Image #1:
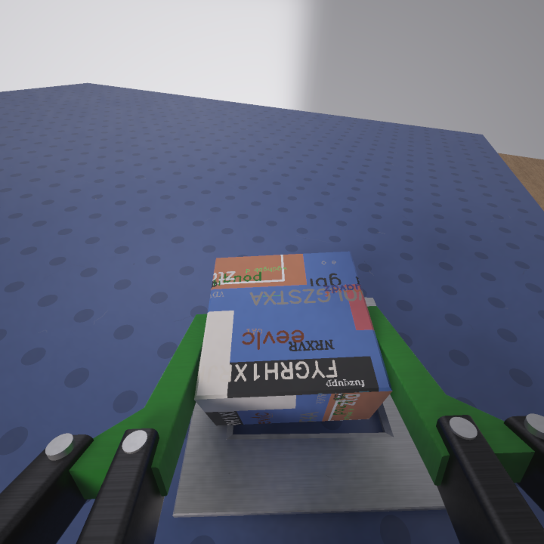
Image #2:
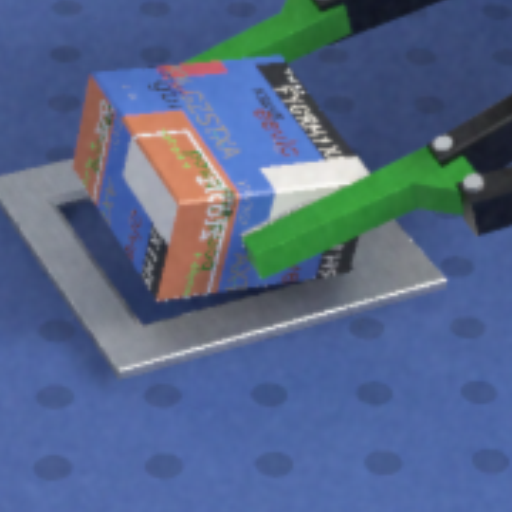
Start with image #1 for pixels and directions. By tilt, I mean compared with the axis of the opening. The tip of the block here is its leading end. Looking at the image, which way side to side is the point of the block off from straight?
Right
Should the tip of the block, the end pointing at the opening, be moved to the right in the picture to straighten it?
No
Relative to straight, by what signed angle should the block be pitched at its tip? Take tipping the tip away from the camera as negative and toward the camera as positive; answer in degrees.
+10°
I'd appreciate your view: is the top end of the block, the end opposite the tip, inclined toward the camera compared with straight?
Yes
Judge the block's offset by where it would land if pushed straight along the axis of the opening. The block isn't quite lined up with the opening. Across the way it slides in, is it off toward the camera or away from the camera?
toward
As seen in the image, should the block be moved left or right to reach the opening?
Right
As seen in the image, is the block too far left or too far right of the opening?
Too far left
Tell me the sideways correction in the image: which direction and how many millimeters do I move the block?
Right, 7 mm
